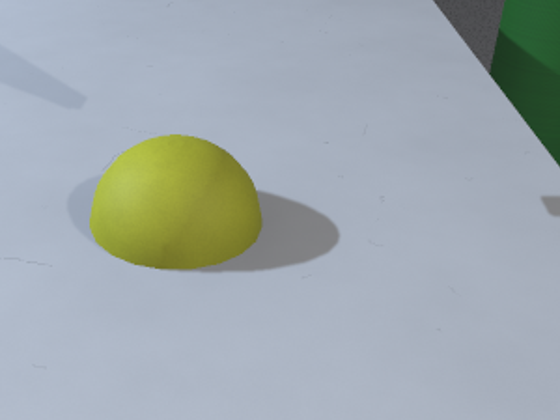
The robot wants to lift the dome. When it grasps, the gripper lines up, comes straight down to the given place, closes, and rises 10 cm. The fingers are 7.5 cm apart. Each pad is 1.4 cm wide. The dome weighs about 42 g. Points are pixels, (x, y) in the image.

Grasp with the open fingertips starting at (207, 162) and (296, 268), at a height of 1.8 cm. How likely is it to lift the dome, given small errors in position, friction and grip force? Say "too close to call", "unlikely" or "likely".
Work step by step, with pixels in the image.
Way in: a finger hits the dome at (191, 136).
Answer: unlikely
